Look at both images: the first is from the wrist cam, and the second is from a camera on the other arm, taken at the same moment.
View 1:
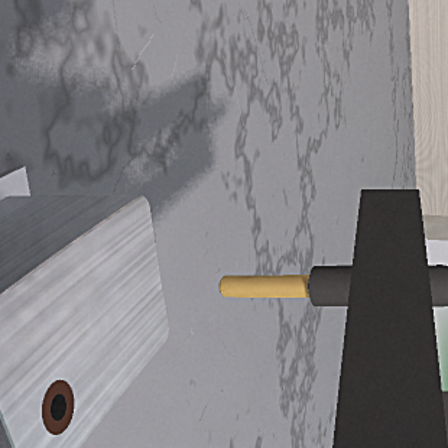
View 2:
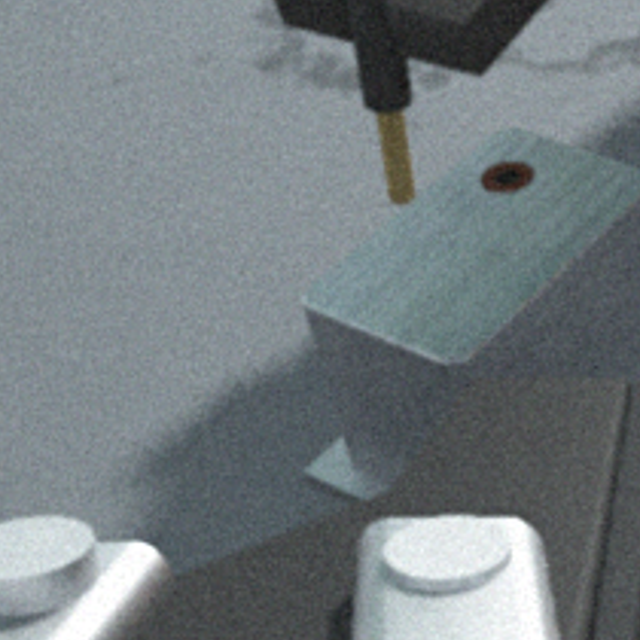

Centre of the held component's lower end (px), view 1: (222, 286)
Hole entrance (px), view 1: (58, 407)
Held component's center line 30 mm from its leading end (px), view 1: (382, 285)
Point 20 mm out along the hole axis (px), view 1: (162, 425)
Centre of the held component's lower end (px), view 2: (402, 199)
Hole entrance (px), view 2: (507, 177)
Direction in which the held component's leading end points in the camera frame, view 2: [-0.02, 0.72, 0.69]
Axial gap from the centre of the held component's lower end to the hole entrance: 19.0 mm
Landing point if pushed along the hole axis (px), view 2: (426, 297)
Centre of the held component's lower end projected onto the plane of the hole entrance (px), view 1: (134, 280)

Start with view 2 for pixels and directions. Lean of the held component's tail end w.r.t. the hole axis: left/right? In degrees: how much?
Right, 4°

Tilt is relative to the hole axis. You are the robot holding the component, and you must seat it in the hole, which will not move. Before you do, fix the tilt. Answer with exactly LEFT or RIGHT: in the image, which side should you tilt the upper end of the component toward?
LEFT

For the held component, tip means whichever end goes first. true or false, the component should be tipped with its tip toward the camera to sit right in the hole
true

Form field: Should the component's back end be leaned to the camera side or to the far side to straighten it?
The back end should be leaned 3° to the far side.

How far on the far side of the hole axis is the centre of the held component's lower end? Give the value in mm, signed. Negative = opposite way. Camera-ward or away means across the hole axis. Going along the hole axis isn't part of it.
-27.2
